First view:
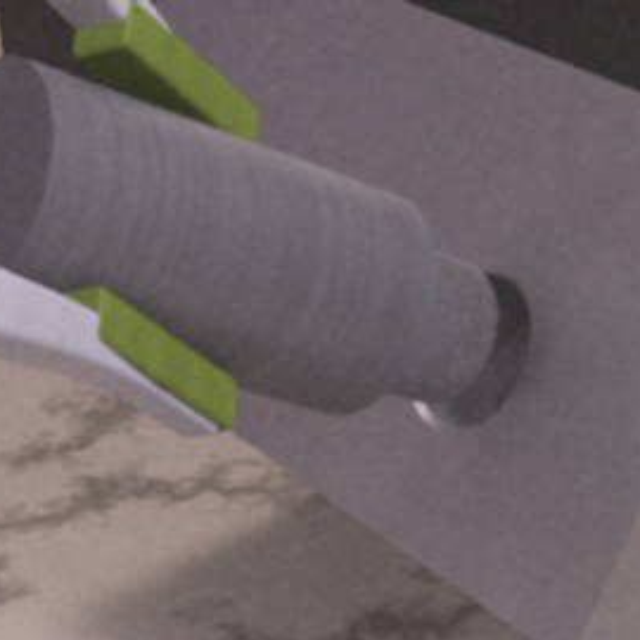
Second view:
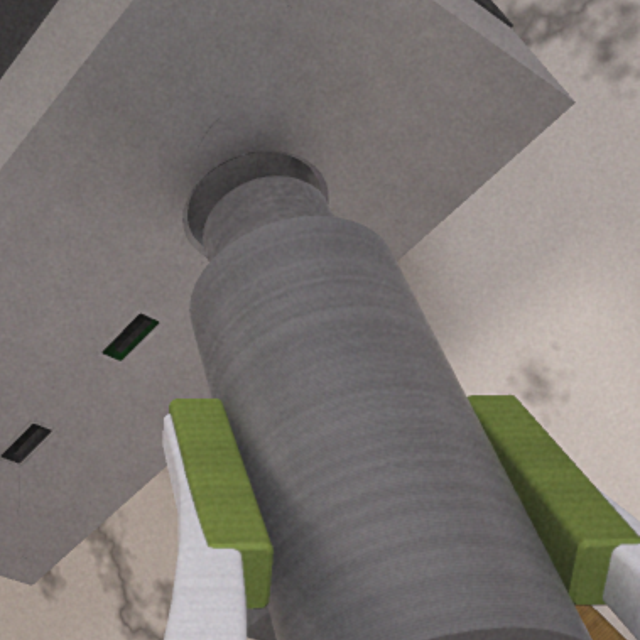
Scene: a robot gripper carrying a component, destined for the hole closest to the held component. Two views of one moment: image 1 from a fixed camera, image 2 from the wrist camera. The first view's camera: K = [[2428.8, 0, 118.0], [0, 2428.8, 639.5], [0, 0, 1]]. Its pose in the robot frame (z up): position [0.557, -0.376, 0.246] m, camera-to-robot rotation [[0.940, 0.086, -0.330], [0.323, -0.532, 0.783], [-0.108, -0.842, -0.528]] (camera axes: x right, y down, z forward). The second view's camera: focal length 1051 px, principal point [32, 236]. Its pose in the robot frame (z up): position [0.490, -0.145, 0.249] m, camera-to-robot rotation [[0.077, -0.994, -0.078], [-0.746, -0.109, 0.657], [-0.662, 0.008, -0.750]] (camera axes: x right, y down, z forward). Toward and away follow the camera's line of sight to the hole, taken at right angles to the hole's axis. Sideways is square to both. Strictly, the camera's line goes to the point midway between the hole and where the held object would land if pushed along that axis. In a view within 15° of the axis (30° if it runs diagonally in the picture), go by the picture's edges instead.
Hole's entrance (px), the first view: [467, 349]
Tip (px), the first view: [446, 333]
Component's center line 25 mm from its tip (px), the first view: [319, 292]
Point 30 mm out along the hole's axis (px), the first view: [316, 300]
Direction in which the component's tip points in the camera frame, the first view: [0.80, 0.16, 0.58]
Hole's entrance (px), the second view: [255, 210]
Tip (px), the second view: [265, 224]
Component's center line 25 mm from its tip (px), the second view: [305, 329]
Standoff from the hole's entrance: 6 mm
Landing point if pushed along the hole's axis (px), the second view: [256, 201]
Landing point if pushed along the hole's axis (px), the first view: [478, 344]
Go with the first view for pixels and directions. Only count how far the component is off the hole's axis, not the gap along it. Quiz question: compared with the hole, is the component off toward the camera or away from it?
Toward it
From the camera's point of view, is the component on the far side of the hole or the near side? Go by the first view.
The near side
